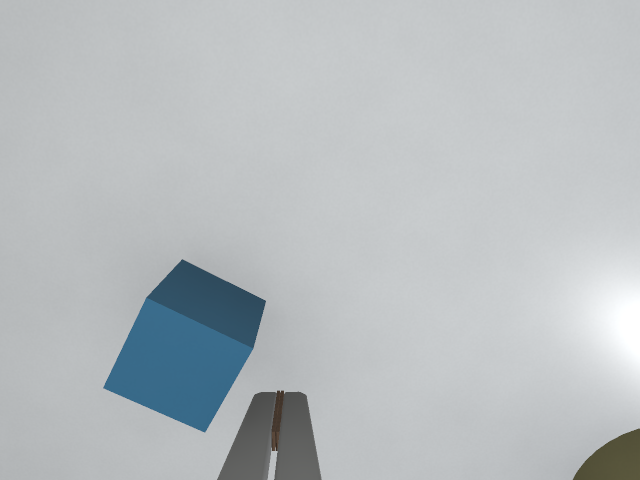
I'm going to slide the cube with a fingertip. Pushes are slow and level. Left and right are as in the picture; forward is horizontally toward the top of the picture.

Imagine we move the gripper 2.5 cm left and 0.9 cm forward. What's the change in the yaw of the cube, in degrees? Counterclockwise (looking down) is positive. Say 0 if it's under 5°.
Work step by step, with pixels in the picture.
The push goes from [280, 398] to [190, 371].
In the picture, it goes mostly left.
The center of mass is at [192, 340]. Projected to the push's height, it's at [197, 331].
The push's line passes below the center of mass.
Pushing left, below the center of mass, turns it clockwise.
Answer: -44
